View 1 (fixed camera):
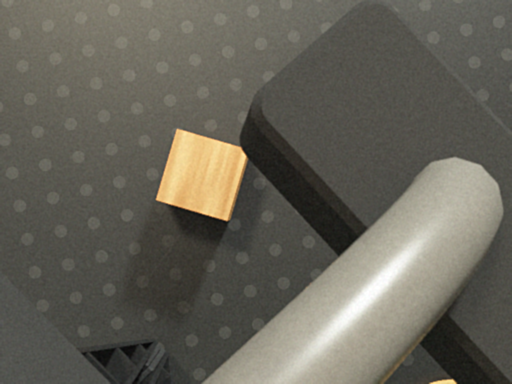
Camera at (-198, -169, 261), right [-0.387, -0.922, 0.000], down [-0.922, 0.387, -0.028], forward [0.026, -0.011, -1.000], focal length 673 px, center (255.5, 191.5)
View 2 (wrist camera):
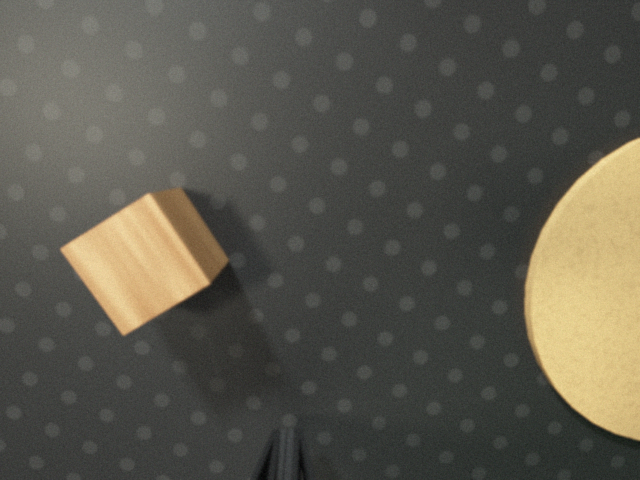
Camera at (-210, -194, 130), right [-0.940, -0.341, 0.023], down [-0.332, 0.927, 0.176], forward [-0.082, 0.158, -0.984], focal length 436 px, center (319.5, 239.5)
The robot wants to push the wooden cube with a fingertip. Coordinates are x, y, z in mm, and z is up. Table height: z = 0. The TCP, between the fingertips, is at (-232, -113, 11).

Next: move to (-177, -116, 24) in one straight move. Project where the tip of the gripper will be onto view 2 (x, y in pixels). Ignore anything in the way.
(91, 402)

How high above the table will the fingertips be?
24 mm

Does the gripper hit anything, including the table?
No.
